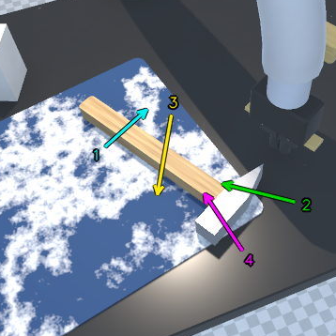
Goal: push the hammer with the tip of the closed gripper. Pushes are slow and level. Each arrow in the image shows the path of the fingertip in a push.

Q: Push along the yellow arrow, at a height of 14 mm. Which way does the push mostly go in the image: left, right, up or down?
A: down

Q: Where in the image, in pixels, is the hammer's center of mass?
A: [218, 199]

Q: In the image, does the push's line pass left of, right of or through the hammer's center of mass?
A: Left of it

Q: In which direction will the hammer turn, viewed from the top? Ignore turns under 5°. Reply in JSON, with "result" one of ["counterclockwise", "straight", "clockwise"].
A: {"result": "counterclockwise"}
